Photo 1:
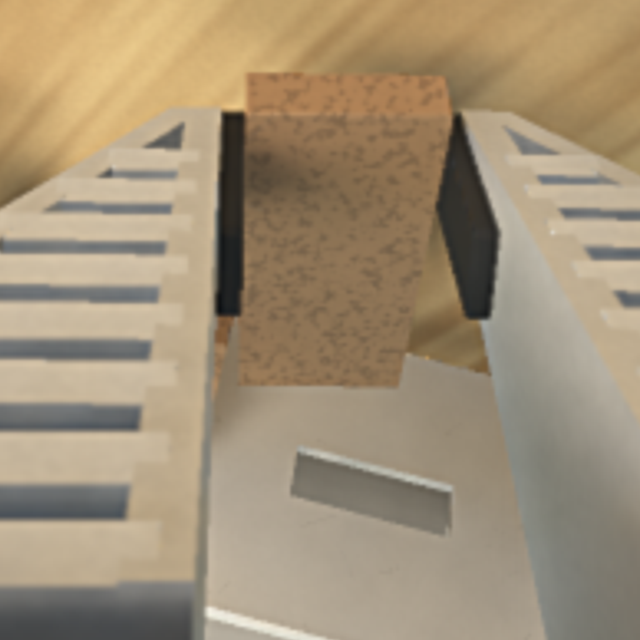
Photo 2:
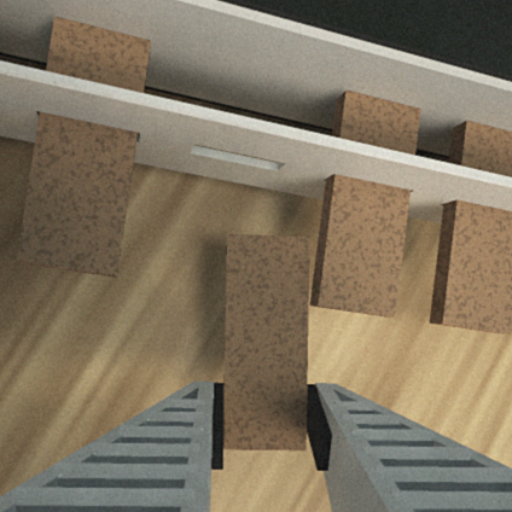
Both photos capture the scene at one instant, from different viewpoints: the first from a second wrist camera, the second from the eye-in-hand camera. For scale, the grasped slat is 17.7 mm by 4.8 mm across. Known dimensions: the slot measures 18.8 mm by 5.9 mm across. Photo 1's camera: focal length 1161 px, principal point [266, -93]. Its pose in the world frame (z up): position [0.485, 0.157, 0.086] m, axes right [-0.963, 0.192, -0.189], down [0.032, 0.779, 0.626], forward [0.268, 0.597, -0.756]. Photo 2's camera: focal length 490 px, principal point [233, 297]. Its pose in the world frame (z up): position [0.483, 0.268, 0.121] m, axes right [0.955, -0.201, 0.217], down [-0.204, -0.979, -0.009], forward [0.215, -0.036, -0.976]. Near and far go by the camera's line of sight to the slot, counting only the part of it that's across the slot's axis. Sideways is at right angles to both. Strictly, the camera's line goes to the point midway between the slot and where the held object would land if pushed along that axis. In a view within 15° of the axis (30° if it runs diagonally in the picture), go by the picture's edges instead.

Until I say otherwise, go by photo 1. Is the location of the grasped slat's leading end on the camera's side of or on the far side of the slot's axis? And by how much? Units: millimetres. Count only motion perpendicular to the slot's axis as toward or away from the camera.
2.9 mm to the far side
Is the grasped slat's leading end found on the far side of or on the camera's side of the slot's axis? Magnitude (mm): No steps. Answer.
2.9 mm to the far side
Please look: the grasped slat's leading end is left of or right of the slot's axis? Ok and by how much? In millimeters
11.0 mm left
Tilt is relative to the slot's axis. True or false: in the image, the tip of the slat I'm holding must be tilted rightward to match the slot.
False
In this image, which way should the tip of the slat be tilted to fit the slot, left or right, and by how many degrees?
Left, 7 degrees
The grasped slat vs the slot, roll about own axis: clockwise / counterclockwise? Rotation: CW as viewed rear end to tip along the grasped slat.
Counterclockwise
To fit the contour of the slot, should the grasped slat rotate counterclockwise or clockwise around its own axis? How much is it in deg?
11 degrees clockwise
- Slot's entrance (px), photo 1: [372, 490]
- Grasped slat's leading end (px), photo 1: [317, 366]
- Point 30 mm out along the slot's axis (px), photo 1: [435, 364]
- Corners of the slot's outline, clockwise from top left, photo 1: [298, 444], [453, 486], [450, 538], [289, 495]
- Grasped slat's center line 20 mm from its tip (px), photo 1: [329, 264]
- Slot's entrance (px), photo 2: [237, 158]
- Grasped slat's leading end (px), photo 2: [267, 236]
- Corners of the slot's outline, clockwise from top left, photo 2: [194, 144], [286, 163], [277, 171], [190, 153]
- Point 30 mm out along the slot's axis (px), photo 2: [217, 303]
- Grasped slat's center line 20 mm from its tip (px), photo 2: [265, 328]
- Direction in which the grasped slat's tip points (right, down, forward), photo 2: [0.02, -1.00, 0.01]
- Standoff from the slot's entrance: 13.8 mm
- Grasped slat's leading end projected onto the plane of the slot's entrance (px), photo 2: [275, 174]
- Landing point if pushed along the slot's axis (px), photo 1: [297, 422]
